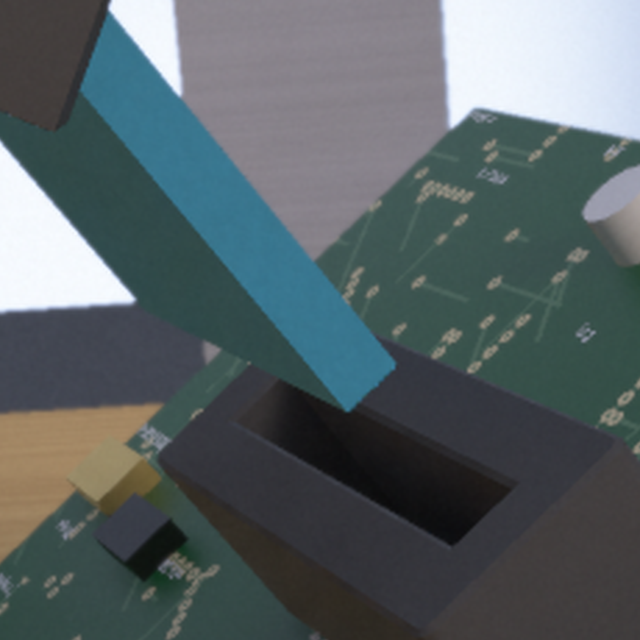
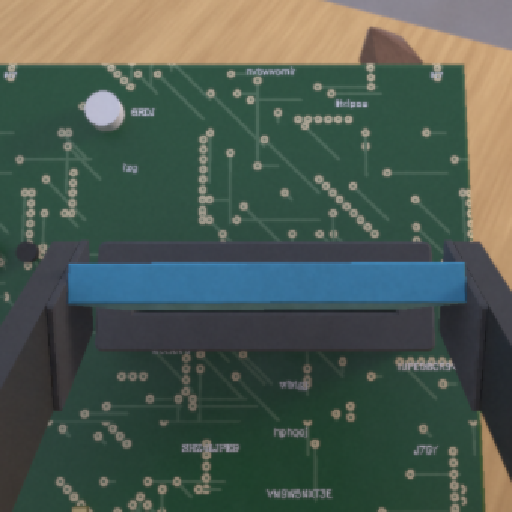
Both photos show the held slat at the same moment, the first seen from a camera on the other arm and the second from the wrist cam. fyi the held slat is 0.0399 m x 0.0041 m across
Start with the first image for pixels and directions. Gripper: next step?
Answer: It's lined up and straight, so slide it straight in.
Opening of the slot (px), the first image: x=357, y=448
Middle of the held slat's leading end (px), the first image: x=259, y=337
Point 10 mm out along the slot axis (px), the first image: x=267, y=340
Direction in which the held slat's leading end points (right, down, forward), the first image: [0.61, 0.64, 0.46]
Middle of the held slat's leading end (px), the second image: x=265, y=295
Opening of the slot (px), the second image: x=265, y=296
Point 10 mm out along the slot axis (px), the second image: x=265, y=293
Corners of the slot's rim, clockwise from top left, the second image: x=134, y=279, x=395, y=279, x=396, y=312, x=133, y=312
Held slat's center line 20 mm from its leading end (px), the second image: x=266, y=290
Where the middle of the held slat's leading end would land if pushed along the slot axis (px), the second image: x=265, y=297
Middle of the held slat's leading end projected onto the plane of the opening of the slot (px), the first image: x=355, y=451
